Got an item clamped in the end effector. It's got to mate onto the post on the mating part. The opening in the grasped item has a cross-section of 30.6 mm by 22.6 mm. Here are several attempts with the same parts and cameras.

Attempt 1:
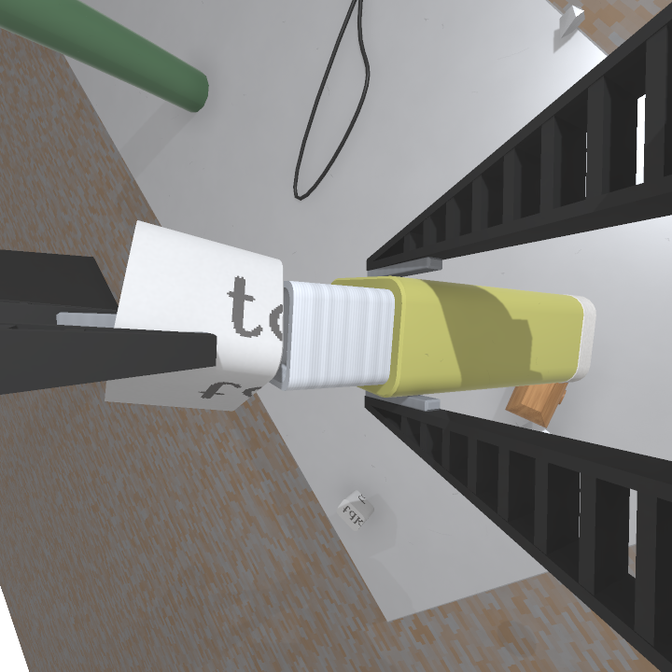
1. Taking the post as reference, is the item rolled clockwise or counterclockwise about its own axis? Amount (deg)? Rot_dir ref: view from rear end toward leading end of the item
counterclockwise, 29 degrees

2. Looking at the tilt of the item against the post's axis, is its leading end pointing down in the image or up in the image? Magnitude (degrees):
down, 9 degrees

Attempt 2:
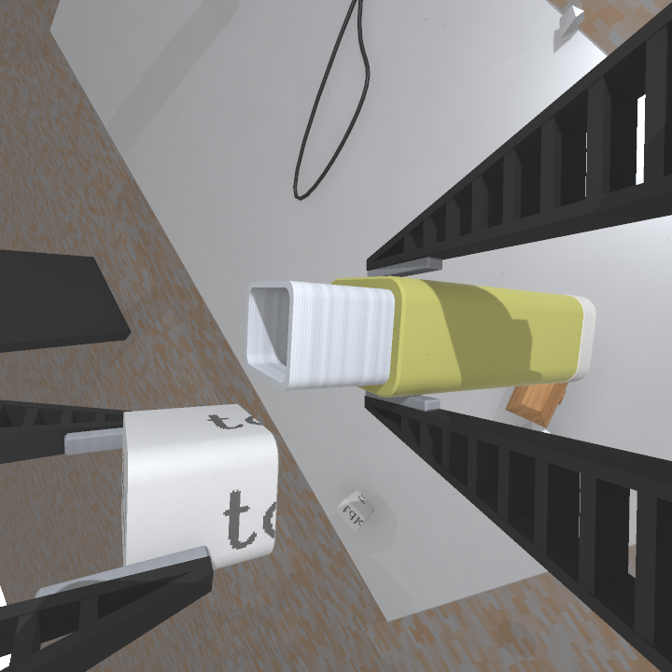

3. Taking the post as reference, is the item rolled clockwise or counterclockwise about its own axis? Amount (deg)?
counterclockwise, 1 degree

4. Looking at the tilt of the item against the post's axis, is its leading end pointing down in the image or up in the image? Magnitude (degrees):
0 degrees

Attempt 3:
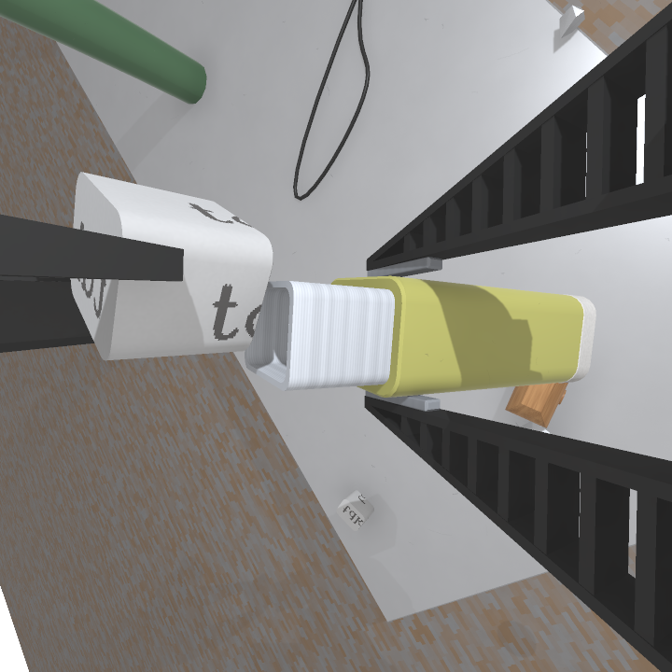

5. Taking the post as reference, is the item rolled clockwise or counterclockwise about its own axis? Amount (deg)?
clockwise, 23 degrees

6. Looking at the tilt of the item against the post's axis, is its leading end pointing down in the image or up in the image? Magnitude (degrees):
up, 1 degree

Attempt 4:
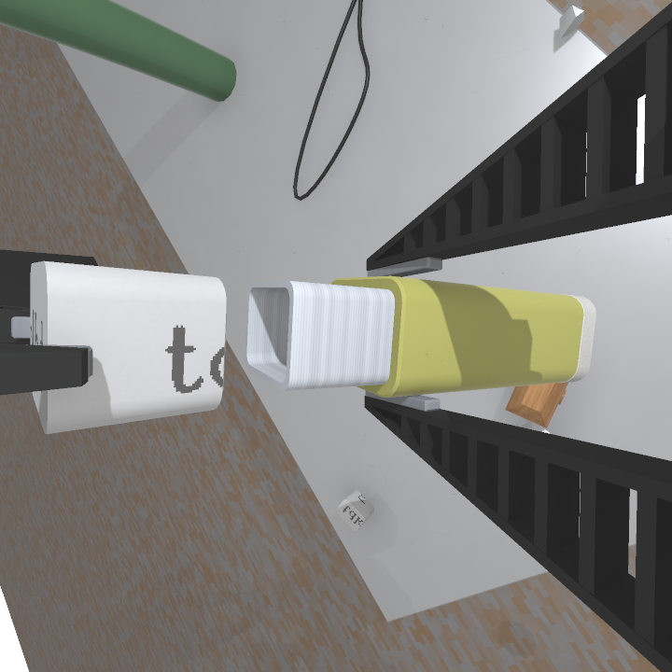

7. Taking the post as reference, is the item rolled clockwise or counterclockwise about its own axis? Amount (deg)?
clockwise, 1 degree

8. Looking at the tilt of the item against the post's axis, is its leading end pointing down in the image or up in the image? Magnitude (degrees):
up, 1 degree

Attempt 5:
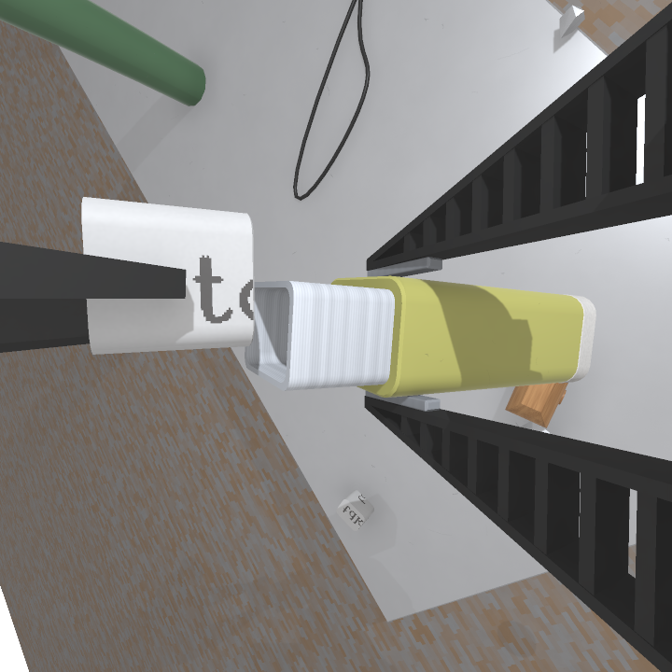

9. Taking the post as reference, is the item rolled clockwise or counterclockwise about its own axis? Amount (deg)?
0 degrees

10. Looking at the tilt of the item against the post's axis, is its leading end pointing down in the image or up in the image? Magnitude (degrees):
up, 3 degrees
